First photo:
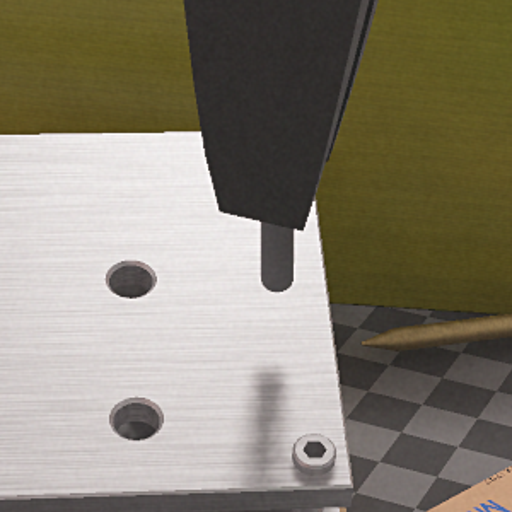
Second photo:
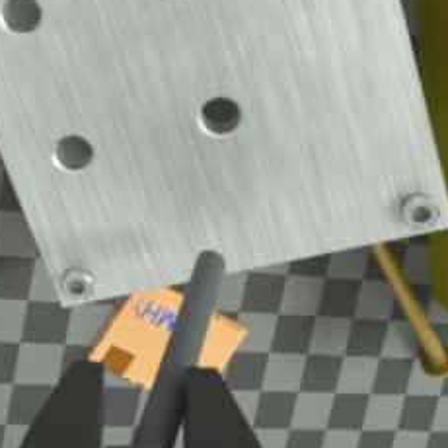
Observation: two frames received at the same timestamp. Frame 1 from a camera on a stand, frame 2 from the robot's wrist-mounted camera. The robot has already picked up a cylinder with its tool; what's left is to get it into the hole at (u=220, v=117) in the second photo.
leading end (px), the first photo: [277, 278]
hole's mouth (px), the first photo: [131, 279]
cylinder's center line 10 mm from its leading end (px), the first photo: [277, 244]
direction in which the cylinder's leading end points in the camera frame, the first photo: [-0.01, 0.59, 0.81]
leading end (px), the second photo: [211, 262]
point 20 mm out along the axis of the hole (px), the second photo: [222, 171]
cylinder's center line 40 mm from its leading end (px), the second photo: [155, 435]
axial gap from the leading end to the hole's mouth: 9 mm
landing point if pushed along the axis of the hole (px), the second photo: [210, 234]
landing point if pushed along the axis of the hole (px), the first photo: [273, 315]
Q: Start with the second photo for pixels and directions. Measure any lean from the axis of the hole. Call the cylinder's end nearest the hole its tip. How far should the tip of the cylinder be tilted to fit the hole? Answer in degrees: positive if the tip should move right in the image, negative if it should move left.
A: -11°
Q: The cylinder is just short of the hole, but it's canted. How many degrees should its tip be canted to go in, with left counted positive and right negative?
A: +11°
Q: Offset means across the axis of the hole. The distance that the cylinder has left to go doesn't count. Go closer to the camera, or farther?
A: Closer.
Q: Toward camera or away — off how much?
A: 24 mm away from the camera.
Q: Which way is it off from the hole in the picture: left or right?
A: Left
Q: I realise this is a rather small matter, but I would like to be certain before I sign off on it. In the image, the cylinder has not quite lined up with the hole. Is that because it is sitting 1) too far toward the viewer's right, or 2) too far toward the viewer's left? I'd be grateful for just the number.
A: 2
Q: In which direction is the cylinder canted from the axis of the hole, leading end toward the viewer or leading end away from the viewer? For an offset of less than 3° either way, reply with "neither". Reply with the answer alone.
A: neither
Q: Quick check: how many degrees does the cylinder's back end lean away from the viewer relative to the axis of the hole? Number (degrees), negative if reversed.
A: -1
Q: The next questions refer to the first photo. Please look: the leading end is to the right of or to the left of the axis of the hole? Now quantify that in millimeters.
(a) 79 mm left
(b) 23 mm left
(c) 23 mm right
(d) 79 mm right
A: c
